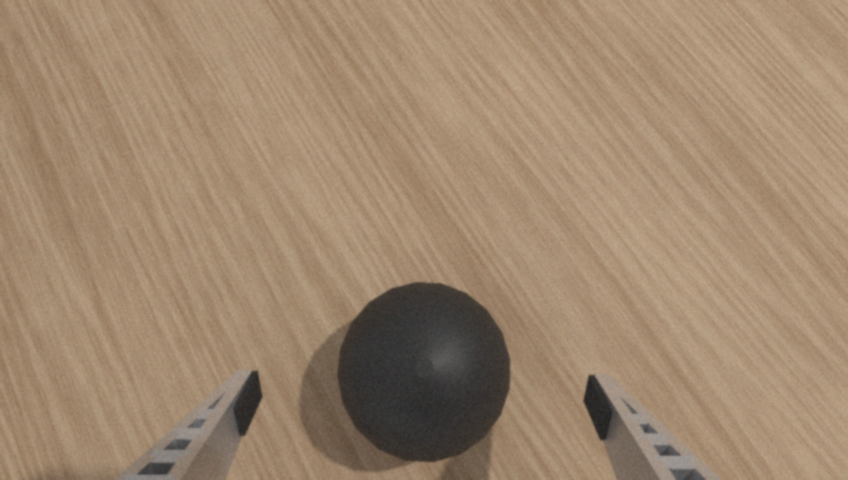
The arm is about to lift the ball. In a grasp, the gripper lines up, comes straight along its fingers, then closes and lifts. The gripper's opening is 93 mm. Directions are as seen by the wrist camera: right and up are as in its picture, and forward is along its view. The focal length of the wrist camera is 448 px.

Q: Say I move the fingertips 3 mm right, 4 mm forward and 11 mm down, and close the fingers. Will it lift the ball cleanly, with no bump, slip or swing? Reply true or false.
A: false

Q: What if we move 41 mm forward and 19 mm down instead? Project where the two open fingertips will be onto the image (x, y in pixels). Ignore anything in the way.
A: (300, 399) and (546, 402)

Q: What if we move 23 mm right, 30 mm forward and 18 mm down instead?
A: (357, 407) and (620, 410)

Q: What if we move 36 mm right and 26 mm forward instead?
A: (391, 358) and (660, 362)

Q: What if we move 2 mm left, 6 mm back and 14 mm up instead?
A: (246, 341) and (587, 345)

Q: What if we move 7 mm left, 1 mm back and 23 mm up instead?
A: (234, 302) and (561, 306)

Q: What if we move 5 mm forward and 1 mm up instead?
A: (267, 375) and (578, 379)

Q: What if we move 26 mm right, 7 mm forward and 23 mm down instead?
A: (353, 451) and (660, 454)
